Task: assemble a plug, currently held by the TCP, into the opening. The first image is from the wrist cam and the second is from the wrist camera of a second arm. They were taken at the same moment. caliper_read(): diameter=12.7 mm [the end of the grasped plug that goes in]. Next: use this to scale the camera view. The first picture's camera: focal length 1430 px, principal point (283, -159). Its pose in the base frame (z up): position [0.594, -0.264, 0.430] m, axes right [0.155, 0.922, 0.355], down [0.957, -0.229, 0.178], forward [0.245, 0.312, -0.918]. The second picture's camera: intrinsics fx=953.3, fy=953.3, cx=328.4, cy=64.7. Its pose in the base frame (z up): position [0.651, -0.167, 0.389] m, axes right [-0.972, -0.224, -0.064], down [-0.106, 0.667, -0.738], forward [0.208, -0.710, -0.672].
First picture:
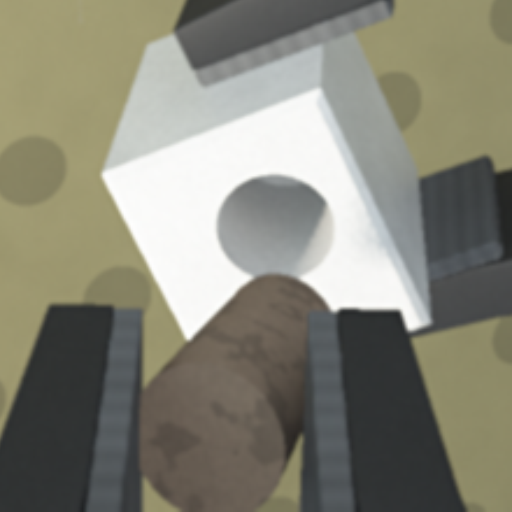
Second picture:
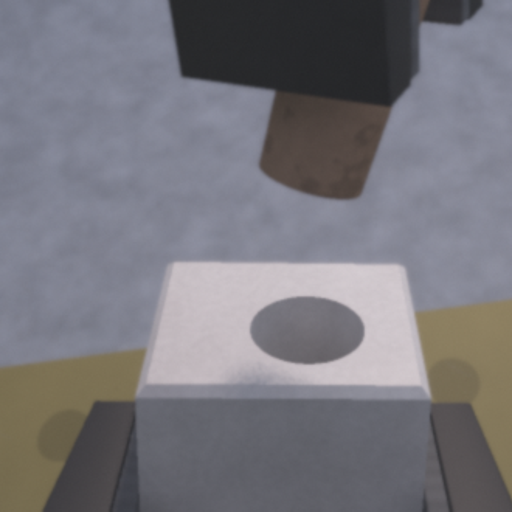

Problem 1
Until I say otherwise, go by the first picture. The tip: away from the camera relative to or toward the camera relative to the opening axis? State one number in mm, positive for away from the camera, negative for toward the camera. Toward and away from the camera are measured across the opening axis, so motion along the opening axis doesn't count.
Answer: -0.6
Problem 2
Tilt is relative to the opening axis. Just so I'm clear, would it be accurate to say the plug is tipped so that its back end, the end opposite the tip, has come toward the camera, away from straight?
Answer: Yes
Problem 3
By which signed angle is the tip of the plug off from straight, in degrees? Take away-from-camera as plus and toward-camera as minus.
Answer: +9°
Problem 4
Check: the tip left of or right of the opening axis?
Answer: right
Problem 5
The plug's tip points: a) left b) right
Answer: b
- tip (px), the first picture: (280, 331)
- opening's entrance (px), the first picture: (275, 228)
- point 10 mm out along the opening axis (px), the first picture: (270, 277)
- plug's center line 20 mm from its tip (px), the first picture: (215, 428)
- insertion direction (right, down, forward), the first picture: [0.05, -0.26, 0.97]
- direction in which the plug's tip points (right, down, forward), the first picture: [0.27, -0.08, 0.96]
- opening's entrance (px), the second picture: (307, 328)
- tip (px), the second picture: (310, 178)
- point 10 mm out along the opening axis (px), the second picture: (309, 253)
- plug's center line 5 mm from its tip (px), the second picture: (322, 135)
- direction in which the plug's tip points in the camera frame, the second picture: [-0.27, 0.95, 0.17]
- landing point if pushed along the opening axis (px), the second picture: (305, 336)
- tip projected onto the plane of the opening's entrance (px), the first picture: (289, 224)
